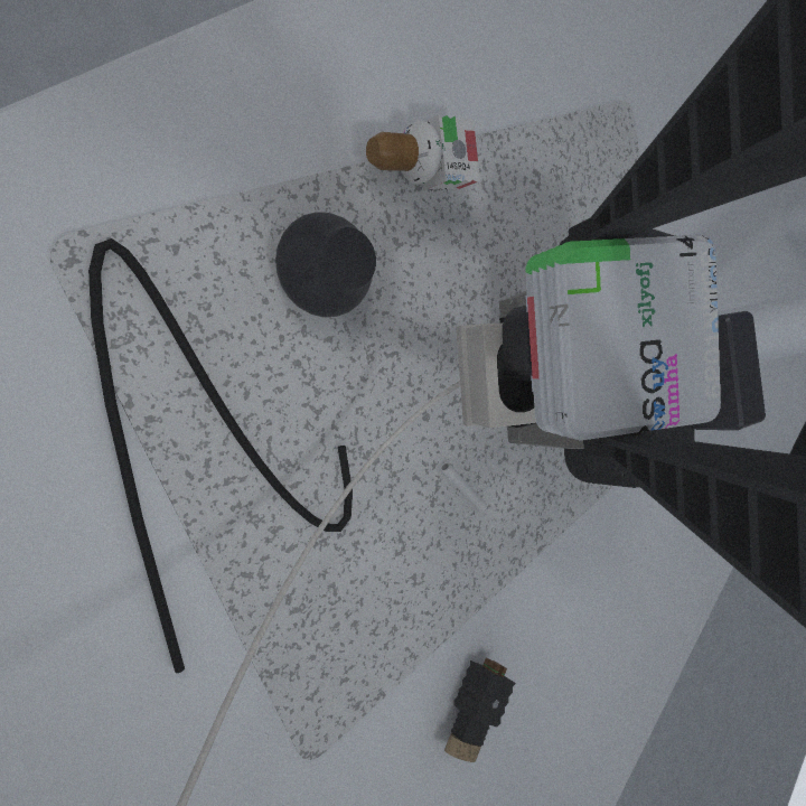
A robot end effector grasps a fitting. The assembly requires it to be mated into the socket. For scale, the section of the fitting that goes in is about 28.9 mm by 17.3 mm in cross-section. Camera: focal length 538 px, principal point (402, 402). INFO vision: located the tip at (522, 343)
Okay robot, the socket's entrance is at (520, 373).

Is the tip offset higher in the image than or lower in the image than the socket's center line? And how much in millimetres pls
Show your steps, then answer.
Tip at (522, 343), socket at (520, 373)
Gap along the axis ≈ 2.6 mm
Pushed straight in, it lands at (519, 344)
Its miss has a component of 29.8 px up in the image
Scale that way ≈ 2.53 px/mm
Offset = 29.8 / 2.53 = 11.8 mm
Final answer: 11.8 mm higher
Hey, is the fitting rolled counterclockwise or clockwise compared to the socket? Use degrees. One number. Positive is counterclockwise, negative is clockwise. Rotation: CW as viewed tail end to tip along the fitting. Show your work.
Across its tip, its midline runs from (519, 309) to (524, 378)
Matched to the socket, that would run from (520, 309) to (524, 378)
So it's rolled about 1° counterclockwise
Final answer: 1
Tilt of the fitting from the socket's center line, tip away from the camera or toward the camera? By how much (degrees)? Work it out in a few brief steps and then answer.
Tip at (522, 343)
50 mm back along its center line: (596, 339)
If it were straight, that would be at (595, 337)
The difference has a component of 1.5 px away from the camera
At about 2.98 px/mm, that's 1.5 / 2.98 = 0.5 mm
Its tail end leans asin(0.5 / 50) = 1° that way, so its tip points toward the camera
Final answer: 1 deg toward
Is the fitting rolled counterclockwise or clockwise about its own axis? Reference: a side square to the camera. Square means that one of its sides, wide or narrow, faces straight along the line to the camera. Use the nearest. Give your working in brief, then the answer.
Across its tip, its midline runs from (519, 309) to (524, 378)
Square to the camera, that would run from (520, 309) to (523, 378)
So it's rolled about 2° counterclockwise
Final answer: Counterclockwise
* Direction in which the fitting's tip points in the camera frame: [-0.23, -0.08, 0.97]
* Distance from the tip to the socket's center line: 11.8 mm
